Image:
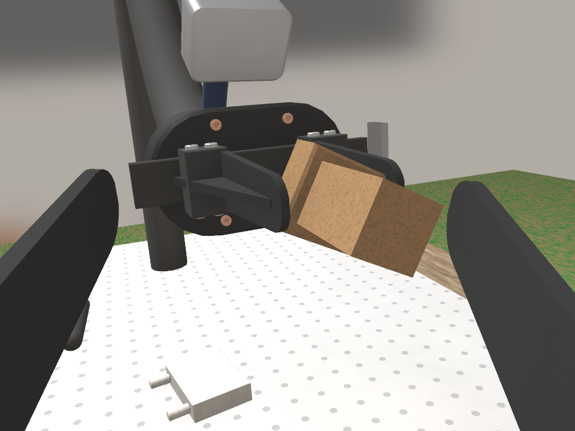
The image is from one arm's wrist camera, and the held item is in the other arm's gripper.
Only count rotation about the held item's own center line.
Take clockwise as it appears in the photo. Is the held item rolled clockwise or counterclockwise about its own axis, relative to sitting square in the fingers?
Clockwise

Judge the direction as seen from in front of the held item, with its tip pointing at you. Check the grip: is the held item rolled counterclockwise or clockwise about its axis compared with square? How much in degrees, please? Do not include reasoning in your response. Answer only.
Clockwise, 28°

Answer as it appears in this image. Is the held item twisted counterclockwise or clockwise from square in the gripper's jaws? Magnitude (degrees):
Clockwise, 28°
